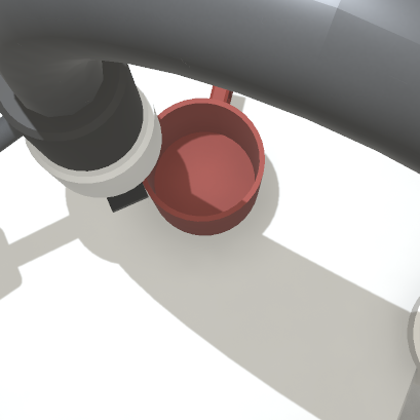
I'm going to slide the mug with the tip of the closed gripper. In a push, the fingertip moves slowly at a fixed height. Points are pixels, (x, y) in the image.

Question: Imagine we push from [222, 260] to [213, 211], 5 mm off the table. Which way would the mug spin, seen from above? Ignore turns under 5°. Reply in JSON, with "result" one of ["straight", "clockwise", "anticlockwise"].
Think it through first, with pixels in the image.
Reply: In the image, it goes mostly up.
The center of mass is at [205, 165]. Projected to the push's height, it's at [206, 173].
The push's line passes through the center of mass.
Pushing up, through the center of mass, slides it with almost no turn.
Answer: {"result": "straight"}
